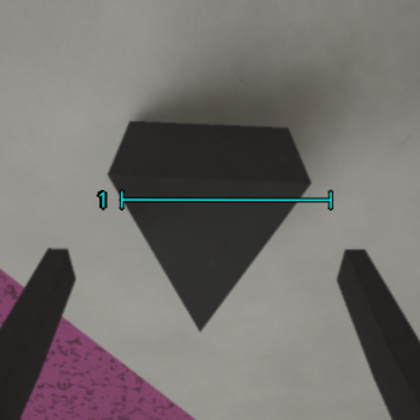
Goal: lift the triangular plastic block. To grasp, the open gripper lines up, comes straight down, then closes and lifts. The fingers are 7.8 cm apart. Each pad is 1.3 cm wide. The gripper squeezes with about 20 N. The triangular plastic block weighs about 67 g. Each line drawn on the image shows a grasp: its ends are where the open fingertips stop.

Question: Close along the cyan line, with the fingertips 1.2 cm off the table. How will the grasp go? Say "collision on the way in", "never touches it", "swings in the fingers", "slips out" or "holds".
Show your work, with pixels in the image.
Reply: Open fingertips: (121, 199) and (330, 200)
Way in: clear.
The fingers overlap it by 2.4 cm from their tips.
Width at the pads: 4.2 cm
Once gripped, the pads press on it about 20° from head-on.
Weight: about 67 g
Center of mass: (206, 206), 0.2 cm horizontally from the middle of where it's gripped
The pads can hold that.
Answer: holds
